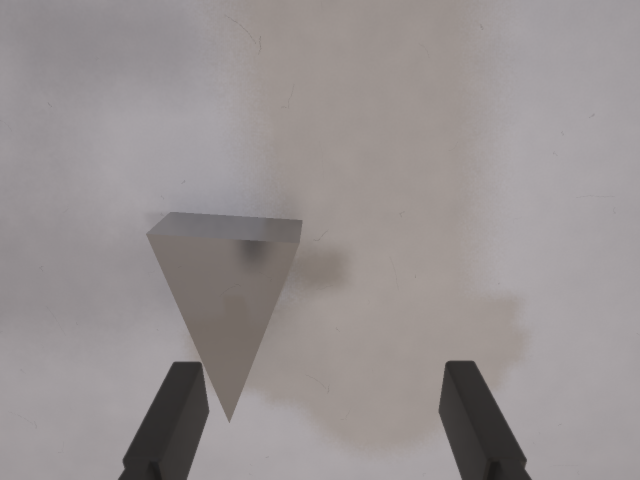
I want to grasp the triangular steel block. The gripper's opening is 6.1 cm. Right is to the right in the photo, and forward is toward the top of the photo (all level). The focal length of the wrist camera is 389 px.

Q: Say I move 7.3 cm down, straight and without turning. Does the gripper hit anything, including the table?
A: Yes

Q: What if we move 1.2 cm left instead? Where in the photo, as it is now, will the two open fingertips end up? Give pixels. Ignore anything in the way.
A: [160, 387] and [395, 386]

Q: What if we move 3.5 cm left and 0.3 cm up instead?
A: [64, 395] and [304, 394]

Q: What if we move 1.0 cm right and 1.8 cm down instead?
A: [255, 343] and [457, 343]

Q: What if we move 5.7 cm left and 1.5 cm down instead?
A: [26, 350] and [232, 349]

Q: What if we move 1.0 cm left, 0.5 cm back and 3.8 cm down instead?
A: [208, 320] and [380, 319]
